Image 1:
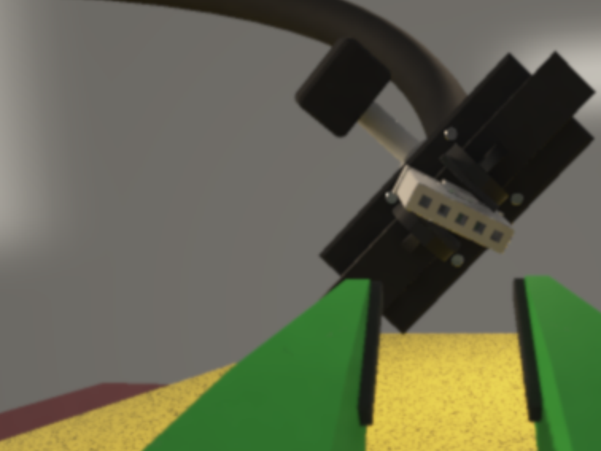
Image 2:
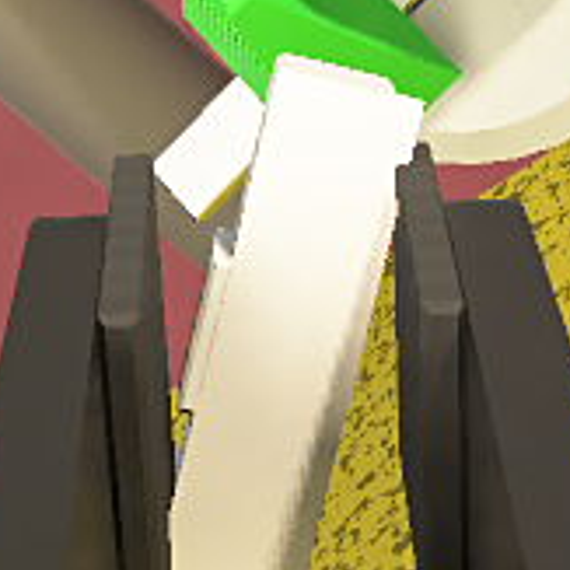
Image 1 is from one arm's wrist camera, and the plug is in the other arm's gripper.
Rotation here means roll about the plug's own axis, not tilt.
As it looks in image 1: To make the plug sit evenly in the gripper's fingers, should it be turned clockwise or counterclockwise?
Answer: Clockwise
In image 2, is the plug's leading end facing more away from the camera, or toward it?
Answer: Away
